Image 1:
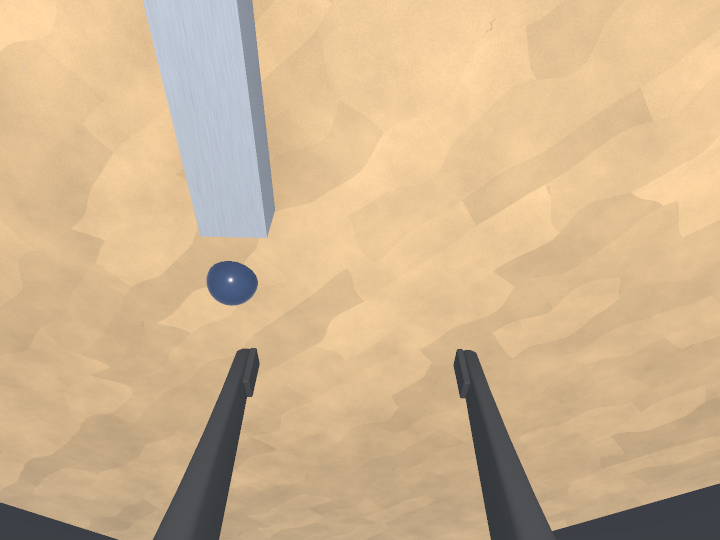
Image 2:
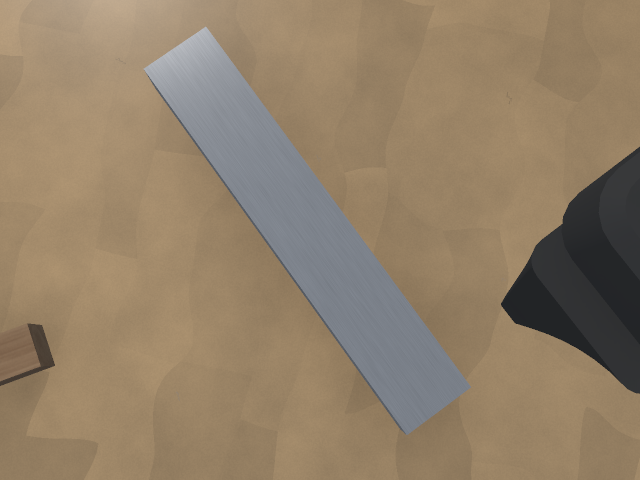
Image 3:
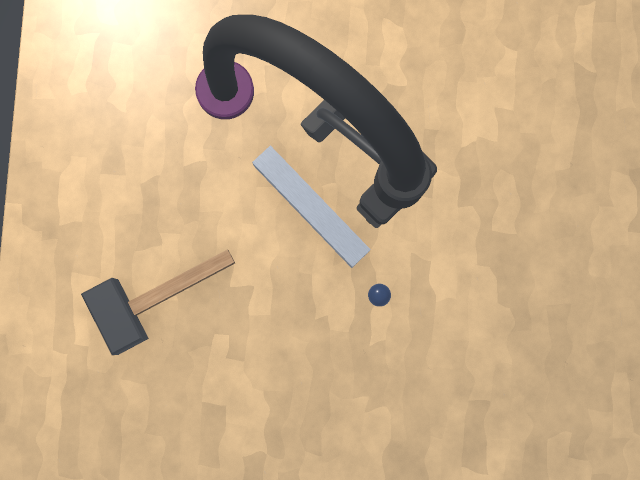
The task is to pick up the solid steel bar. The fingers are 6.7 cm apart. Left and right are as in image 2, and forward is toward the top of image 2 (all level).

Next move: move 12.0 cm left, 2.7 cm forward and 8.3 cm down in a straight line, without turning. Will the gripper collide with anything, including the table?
No.
